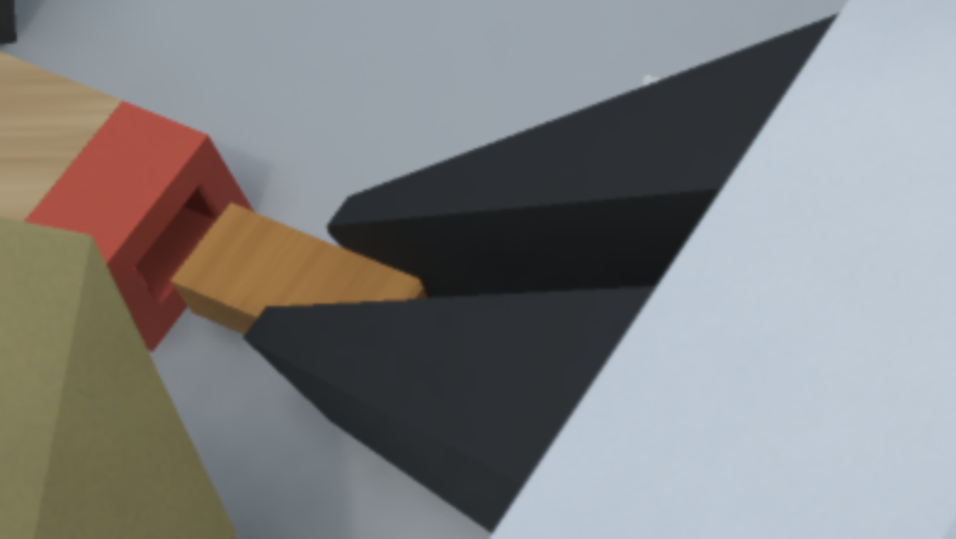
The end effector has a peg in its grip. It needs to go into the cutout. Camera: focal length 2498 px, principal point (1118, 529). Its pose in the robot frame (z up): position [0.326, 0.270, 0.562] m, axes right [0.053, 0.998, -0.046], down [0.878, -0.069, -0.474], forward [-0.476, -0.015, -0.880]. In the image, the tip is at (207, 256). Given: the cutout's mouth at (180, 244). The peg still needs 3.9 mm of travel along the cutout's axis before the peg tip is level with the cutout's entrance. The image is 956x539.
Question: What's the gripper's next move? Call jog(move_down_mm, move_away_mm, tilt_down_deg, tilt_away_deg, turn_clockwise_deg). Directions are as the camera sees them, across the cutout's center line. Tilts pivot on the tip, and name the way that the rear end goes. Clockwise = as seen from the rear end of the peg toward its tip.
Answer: jog(0.0, -0.1, 0, 0, 0)
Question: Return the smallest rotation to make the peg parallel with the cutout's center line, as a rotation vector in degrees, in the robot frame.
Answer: [0, 0, 0]
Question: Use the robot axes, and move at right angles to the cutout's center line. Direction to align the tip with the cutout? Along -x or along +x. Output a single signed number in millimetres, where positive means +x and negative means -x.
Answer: 0
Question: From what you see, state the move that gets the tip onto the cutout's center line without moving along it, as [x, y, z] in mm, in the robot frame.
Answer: [0.0, 0.0, 0.1]
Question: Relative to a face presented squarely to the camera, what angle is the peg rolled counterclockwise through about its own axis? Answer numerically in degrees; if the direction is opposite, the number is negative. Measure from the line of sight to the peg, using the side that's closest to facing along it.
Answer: -23
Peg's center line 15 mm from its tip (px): (312, 299)
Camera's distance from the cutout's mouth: 31.6 cm
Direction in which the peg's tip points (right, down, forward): [-0.90, -0.36, 0.24]
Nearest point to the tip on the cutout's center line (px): (207, 255)
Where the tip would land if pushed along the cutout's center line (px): (180, 245)
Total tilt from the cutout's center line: 0°
